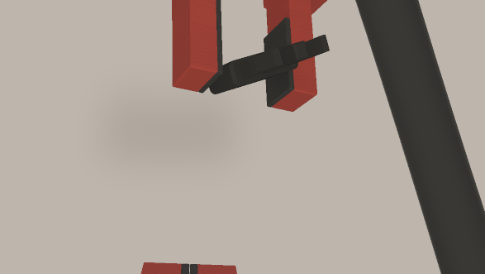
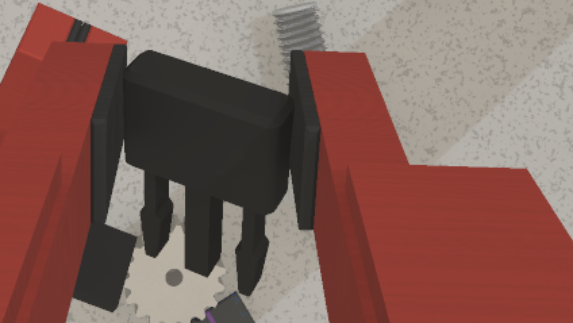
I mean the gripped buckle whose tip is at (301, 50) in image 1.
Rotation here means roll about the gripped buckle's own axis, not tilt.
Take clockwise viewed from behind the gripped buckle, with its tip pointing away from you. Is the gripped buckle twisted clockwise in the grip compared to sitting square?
yes
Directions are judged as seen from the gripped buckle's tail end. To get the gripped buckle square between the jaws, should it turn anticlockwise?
yes
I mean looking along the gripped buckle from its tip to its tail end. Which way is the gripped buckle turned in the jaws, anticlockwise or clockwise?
anticlockwise
